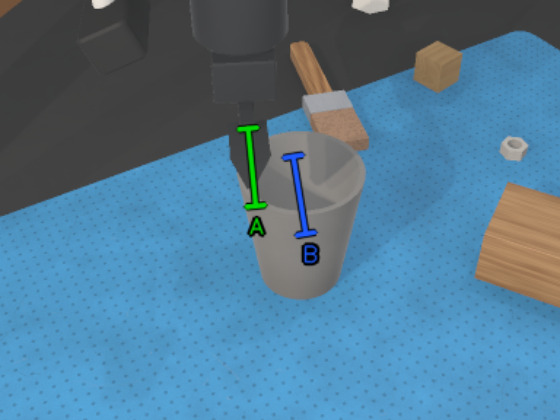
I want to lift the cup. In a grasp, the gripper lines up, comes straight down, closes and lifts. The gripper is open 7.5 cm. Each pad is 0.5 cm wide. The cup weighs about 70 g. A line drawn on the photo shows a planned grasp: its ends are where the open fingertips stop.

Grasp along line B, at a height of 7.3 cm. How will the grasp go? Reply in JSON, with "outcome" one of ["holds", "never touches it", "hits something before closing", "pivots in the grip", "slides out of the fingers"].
{"outcome": "hits something before closing"}
